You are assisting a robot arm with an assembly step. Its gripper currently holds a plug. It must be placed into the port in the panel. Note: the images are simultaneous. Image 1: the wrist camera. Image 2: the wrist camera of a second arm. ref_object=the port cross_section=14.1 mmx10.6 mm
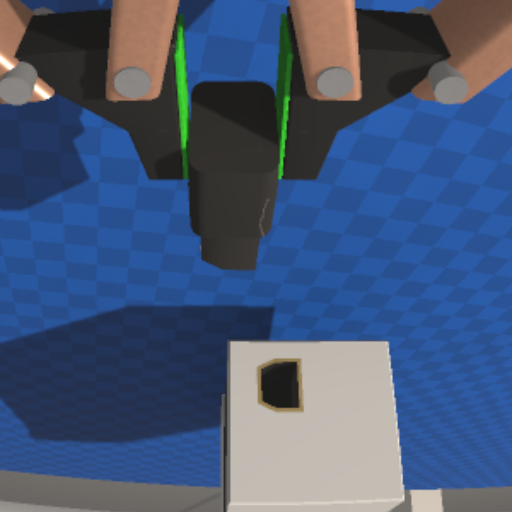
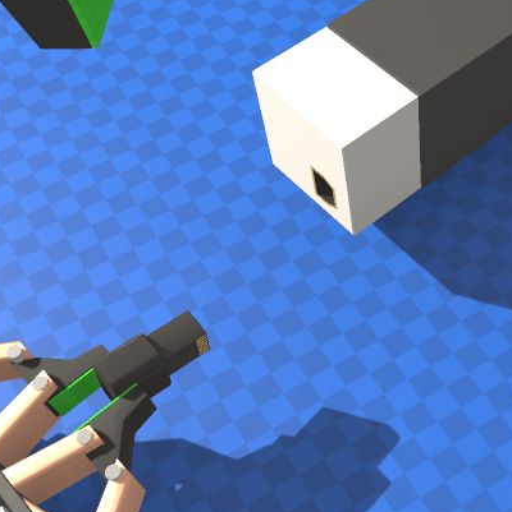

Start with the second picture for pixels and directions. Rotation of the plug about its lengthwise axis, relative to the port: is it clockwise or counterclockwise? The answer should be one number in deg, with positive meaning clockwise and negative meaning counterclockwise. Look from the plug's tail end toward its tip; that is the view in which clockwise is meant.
0

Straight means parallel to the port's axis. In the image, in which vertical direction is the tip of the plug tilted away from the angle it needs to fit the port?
Down

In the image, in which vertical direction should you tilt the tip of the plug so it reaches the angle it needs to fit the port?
Up

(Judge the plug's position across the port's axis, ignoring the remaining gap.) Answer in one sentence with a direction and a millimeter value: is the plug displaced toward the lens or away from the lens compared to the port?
It is displaced 6 mm toward the lens.

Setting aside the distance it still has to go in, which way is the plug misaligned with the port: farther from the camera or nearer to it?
Nearer

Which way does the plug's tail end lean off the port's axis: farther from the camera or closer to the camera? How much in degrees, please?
4 deg closer

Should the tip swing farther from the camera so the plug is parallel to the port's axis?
No

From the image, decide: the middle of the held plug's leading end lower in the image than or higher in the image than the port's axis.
Lower

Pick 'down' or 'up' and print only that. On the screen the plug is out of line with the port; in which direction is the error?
down
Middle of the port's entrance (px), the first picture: (279, 384)
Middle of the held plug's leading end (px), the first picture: (228, 239)
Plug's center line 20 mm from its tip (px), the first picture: (231, 176)
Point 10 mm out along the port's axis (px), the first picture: (283, 371)
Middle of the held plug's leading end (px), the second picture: (199, 331)
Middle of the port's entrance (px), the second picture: (324, 189)
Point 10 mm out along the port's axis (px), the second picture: (302, 204)
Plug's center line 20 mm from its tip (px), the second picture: (145, 366)
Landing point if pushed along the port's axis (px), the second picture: (353, 220)
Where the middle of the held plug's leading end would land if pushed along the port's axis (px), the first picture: (225, 373)

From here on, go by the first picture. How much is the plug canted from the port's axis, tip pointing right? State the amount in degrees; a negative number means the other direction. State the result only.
-2

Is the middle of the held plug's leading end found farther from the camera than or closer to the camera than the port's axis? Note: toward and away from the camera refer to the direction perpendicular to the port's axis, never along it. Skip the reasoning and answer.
Farther
